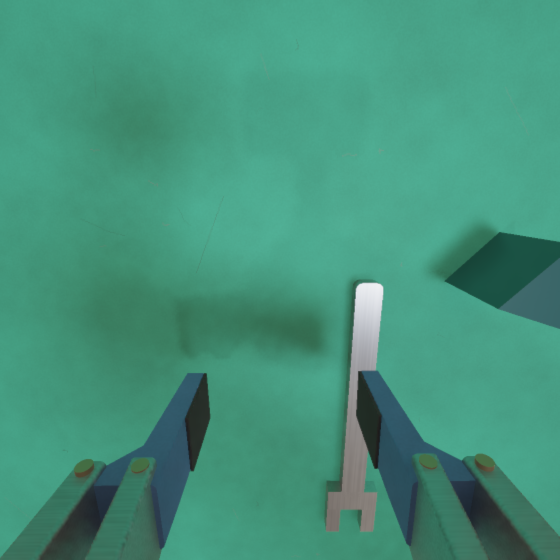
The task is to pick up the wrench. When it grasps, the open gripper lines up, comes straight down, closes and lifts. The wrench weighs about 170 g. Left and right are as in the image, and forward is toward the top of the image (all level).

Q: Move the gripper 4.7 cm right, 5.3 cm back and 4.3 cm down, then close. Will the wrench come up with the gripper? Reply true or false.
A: true

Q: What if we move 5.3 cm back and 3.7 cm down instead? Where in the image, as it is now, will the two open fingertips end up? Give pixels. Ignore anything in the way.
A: [227, 436] and [336, 434]
